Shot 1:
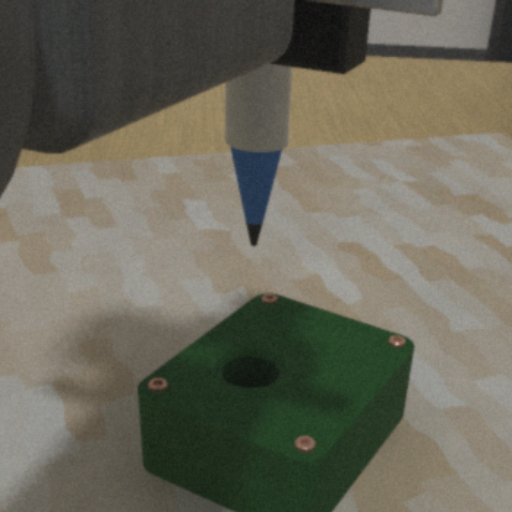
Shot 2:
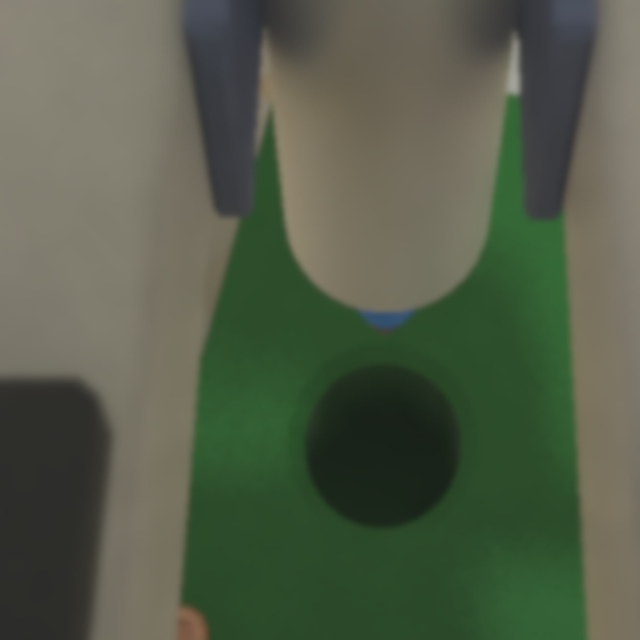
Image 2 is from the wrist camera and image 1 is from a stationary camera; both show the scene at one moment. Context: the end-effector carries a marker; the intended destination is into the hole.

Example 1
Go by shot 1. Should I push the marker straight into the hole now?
Yes. It's lined up and straight, so slide it straight in.
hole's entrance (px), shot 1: [250, 367]
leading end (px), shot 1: [253, 245]
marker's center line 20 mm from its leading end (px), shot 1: [255, 168]
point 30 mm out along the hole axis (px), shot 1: [253, 270]
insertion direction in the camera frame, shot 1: [-0.07, 0.84, 0.54]
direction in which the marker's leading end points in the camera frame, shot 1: [-0.07, 0.84, 0.54]
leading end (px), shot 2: [385, 326]
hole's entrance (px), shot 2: [383, 439]
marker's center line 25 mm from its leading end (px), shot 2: [387, 217]
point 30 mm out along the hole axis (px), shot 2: [383, 348]
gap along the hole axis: 37.3 mm
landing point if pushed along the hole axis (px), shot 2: [384, 443]
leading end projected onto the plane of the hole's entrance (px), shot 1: [250, 368]
